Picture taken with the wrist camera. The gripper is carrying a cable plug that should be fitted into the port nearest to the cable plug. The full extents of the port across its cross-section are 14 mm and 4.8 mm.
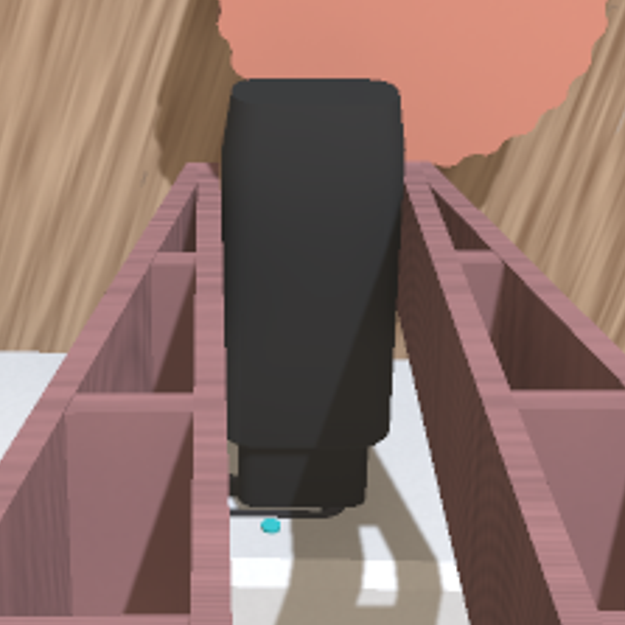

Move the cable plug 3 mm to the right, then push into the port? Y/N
No. That move goes the wrong way. Swing the cable plug's back end 2.0° away from the viewer, pivoting on its tip. Move the cable plug 3 mm to the left. Then push it straight in.

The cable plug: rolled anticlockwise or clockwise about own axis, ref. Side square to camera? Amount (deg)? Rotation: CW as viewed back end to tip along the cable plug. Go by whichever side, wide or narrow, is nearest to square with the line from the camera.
anticlockwise, 4.9°

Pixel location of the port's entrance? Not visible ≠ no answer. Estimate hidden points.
(269, 496)

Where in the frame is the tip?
(301, 494)

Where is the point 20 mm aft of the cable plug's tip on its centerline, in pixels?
(307, 331)

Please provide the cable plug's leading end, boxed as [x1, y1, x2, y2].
[237, 481, 365, 508]

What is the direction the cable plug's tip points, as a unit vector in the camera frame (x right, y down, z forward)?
[-0.01, 0.95, 0.31]

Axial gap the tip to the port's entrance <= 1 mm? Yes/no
yes

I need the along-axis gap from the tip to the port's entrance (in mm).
0 mm

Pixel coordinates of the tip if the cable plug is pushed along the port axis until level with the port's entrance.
(301, 497)

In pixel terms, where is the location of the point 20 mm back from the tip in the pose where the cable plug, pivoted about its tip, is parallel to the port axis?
(308, 327)
